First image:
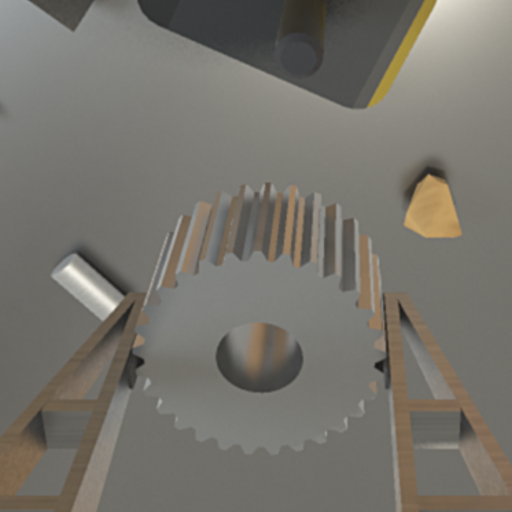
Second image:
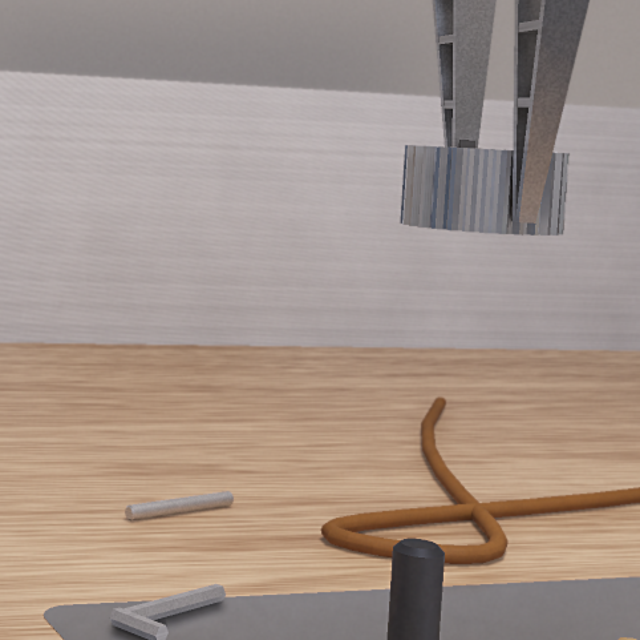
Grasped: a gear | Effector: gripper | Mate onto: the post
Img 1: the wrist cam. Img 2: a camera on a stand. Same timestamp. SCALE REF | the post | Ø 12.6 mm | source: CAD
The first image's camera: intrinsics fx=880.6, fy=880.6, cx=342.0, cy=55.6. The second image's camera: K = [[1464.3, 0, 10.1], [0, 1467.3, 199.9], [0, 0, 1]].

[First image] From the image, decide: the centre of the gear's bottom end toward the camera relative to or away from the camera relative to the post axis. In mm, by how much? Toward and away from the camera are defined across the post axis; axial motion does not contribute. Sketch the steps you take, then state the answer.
The first image: leading end at [269, 280], post at [298, 58]
The second image: leading end at [480, 228], post at [419, 543]
Let g be the gap along the axis, d the offset away from the first image's camera, and s the offset to the right in the first image
s ≈ -0.1 mm
In the first image it looks 38.5 mm out along the axis: 0.37 g + 0.93 d = 38.5
In the second image it looks 77.0 mm out along the axis: 0.97 g + 0.05 d + 0.25 s = 77.0
Solving: g = 78.9 mm, d = 10.0 mm
Final answer: 10.0 mm away
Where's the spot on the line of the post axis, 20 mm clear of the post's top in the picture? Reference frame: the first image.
[294, 90]
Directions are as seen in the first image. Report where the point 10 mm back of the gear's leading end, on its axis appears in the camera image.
[264, 318]
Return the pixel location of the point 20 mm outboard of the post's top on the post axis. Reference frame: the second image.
[424, 464]
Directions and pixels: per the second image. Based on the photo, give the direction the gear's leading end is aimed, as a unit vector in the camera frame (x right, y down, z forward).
[-0.05, 1.00, 0.05]
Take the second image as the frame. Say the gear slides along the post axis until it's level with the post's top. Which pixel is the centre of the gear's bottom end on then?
[458, 546]
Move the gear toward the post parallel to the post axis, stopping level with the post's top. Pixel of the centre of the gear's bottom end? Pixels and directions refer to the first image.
[293, 92]
